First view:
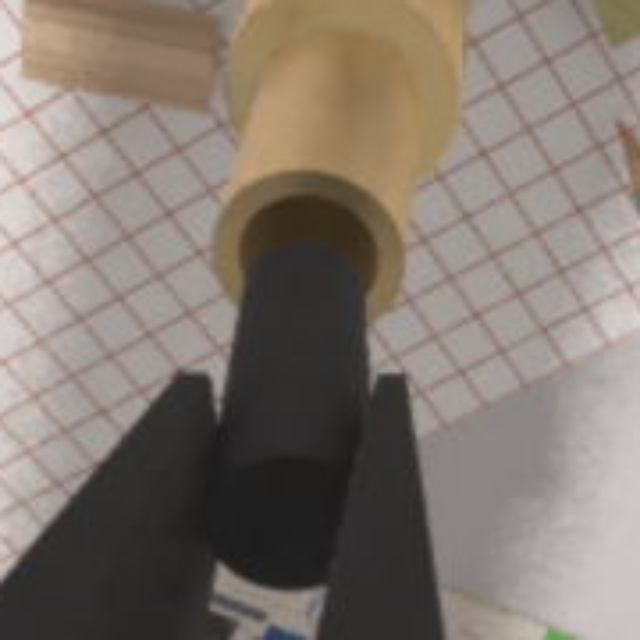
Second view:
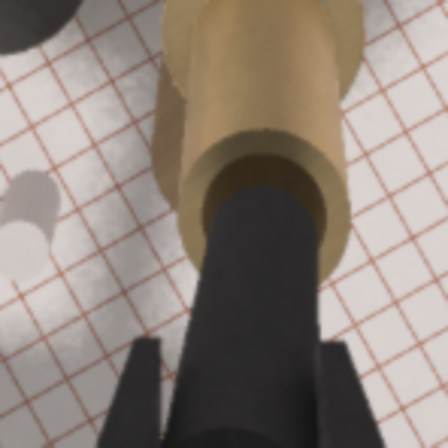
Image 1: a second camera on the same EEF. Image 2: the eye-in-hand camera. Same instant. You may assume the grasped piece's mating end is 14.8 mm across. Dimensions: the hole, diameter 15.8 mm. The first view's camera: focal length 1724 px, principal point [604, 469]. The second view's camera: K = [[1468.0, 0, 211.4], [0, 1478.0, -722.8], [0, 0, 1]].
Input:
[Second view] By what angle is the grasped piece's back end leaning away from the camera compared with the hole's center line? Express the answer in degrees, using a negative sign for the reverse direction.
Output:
-1

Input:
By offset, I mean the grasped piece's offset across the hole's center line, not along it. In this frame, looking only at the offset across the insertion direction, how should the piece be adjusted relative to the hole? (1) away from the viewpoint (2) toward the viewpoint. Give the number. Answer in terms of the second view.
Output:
1

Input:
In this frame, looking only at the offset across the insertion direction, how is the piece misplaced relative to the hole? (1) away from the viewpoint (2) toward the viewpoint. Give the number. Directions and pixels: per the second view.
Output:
2

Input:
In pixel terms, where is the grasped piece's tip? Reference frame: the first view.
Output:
[304, 295]

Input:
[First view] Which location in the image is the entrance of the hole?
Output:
[308, 258]

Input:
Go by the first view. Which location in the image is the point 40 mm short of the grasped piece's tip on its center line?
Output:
[291, 517]

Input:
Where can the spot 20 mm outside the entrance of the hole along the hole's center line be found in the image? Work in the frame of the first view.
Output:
[289, 350]

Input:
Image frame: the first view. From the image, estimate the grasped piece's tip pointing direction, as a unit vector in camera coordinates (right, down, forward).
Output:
[-0.11, -0.59, 0.80]

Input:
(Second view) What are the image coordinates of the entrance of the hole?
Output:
[264, 217]

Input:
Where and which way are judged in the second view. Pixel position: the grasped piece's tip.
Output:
[264, 242]

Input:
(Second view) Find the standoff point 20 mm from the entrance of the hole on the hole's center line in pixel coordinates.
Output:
[264, 329]

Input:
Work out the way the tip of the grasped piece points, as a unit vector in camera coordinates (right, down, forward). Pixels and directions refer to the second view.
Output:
[0.10, 0.04, 0.99]

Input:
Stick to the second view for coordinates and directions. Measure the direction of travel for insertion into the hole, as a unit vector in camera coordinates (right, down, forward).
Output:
[0.03, 0.02, 1.00]

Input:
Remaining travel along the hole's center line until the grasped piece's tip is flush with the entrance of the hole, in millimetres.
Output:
7 mm

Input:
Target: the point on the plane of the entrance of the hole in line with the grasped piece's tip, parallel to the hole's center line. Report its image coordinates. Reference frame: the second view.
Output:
[263, 208]

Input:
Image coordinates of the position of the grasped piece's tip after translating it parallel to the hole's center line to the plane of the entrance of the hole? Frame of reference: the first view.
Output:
[310, 266]
